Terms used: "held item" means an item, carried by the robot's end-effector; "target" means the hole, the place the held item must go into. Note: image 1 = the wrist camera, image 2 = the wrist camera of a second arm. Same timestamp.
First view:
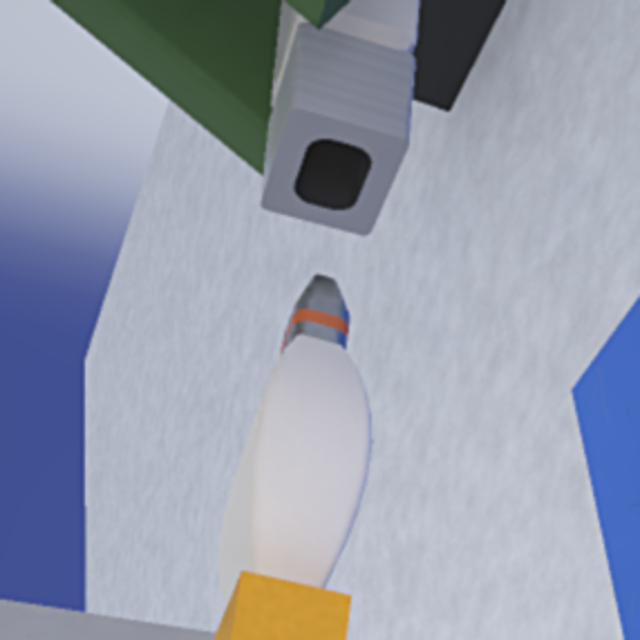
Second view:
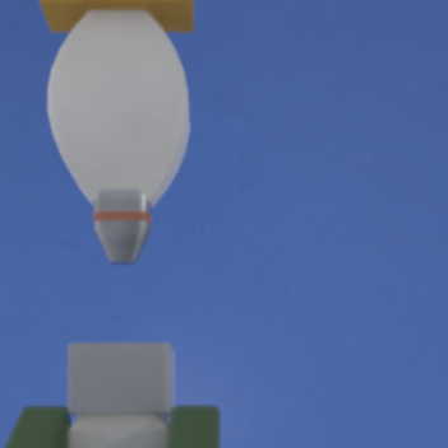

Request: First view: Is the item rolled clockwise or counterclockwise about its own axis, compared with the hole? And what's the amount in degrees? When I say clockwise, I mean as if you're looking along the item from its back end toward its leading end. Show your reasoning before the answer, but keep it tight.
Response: Across its leading end, its midline runs from [309, 284] to [334, 291]
Matched to the hole, that would run from [310, 284] to [334, 291]
So it's rolled about 1° counterclockwise
So: 1° counterclockwise
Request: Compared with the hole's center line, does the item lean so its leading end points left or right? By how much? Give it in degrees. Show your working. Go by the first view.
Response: Leading end at [322, 288]
20 mm back along its center line: [289, 510]
If it were straight, that would be at [301, 514]
The difference has a component of 12.7 px left
At about 13.4 px/mm, that's 12.7 / 13.4 = 0.9 mm
Its back end leans asin(0.9 / 20) = 3° that way, so its leading end points right
So: 3° right
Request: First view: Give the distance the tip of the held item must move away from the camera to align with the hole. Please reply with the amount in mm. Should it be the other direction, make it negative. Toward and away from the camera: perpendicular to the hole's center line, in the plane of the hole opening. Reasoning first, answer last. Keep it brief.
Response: The first view: leading end at [322, 288], hole at [332, 175]
The second view: leading end at [123, 263], hole at [123, 349]
Let g be the gap along the axis, d the offset away from the first view's camera, and s the offset to the right in the first view
s ≈ 0.0 mm
In the first view it looks 8.2 mm out along the axis: 0.76 g + 0.65 d = 8.2
In the second view it looks 0.0 mm across the axis (right is positive): 1.0 d - 0.06 s = 0.0
Solving: g = 10.8 mm, d = 0.0 mm
So: 0.0
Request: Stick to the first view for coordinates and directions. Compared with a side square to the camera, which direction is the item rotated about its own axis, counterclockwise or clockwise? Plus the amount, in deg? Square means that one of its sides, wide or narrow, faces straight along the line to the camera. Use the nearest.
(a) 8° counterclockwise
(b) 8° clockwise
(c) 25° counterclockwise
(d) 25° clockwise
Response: b
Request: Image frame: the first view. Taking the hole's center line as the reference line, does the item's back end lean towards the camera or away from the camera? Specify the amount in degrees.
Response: 1° towards
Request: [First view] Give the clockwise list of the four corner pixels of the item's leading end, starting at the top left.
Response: [314, 272], [339, 279], [329, 303], [305, 296]
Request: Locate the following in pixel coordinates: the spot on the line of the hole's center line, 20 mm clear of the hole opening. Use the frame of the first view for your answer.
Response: [313, 389]
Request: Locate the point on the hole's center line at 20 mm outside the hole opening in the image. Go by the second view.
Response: [123, 189]
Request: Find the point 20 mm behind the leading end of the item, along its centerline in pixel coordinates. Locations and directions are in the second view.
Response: [120, 101]
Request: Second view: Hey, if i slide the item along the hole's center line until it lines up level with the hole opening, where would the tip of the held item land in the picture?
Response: [123, 349]
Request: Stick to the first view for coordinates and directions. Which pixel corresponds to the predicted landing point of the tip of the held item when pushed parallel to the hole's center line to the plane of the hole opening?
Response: [332, 175]
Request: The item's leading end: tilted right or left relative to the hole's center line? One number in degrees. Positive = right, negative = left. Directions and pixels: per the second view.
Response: +1
